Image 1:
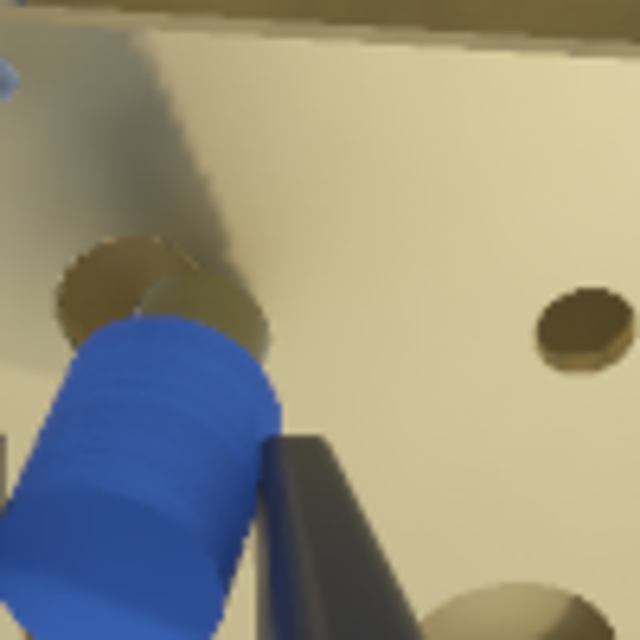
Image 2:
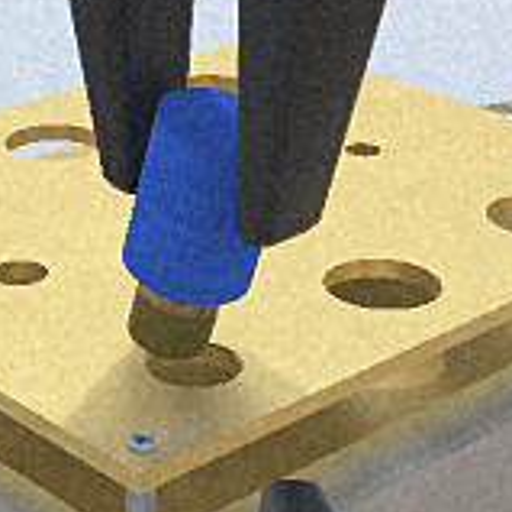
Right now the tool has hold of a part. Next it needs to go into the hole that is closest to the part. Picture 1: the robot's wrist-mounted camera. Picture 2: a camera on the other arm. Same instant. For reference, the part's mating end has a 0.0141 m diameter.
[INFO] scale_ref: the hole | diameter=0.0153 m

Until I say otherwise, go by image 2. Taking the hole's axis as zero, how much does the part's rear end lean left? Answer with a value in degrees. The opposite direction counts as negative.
-12

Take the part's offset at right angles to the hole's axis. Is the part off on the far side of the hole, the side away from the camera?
Yes

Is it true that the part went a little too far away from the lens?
Yes

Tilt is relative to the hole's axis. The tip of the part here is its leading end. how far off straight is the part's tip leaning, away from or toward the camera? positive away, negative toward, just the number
+7°

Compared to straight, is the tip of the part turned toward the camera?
No
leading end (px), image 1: [204, 326]
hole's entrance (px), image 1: [133, 307]
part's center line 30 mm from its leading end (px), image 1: [130, 517]
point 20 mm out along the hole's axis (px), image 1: [130, 420]
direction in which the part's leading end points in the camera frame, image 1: [0.23, -0.68, 0.70]
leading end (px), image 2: [167, 336]
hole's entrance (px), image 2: [194, 363]
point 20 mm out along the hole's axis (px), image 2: [198, 249]
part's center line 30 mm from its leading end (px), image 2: [212, 175]
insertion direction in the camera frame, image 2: [0.00, 0.81, 0.59]
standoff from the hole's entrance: 2.1 mm
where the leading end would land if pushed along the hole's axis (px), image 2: [167, 347]
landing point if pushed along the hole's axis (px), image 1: [203, 315]
